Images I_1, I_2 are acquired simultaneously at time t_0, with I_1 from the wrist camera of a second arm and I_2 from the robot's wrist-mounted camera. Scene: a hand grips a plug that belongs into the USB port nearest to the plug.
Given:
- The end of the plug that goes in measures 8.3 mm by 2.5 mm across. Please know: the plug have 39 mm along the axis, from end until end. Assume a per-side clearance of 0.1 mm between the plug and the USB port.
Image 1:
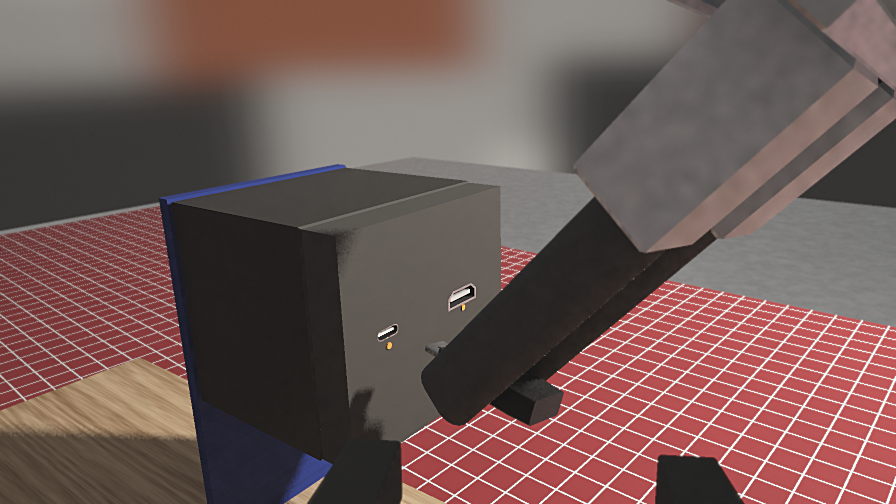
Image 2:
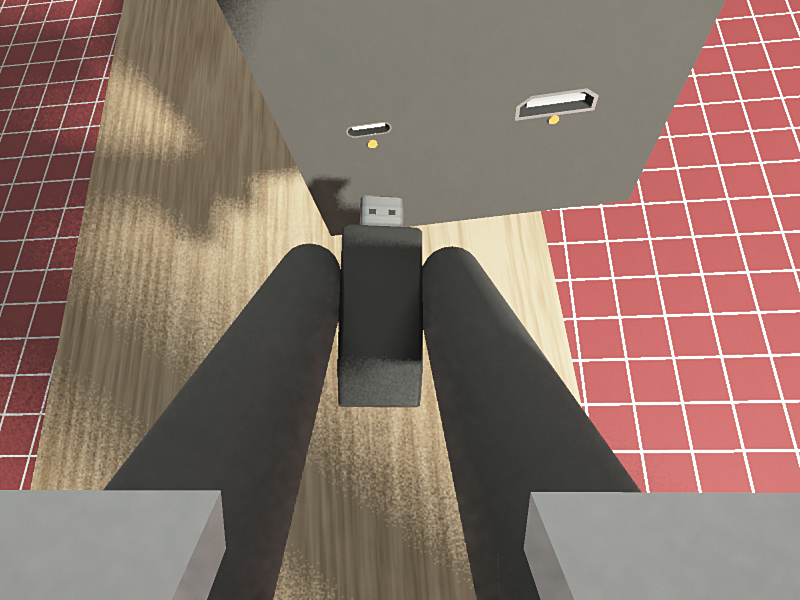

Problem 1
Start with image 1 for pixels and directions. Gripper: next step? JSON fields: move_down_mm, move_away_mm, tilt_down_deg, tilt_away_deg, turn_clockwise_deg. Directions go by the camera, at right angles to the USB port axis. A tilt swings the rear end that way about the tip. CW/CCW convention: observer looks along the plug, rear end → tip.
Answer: {"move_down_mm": 0.3, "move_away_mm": -1.9, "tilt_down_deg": -10, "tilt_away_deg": 0, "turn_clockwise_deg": -13}

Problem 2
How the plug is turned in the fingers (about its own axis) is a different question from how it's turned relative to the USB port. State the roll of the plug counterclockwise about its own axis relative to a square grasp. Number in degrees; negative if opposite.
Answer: -4

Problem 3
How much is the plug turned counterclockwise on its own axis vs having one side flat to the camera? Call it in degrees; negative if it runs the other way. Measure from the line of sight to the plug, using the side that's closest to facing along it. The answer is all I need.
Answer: 25
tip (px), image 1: (434, 346)
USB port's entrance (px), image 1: (387, 332)
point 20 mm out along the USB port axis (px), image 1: (440, 348)
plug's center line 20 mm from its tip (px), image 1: (488, 376)
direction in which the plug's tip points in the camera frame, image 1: [-0.73, -0.31, 0.61]
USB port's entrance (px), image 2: (368, 129)
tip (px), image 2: (382, 198)
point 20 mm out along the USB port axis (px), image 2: (373, 214)
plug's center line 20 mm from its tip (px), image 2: (380, 299)
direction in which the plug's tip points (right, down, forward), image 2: [0.01, -0.97, 0.25]
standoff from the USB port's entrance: 16.3 mm
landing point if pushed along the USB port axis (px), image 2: (378, 131)
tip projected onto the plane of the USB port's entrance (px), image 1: (392, 333)
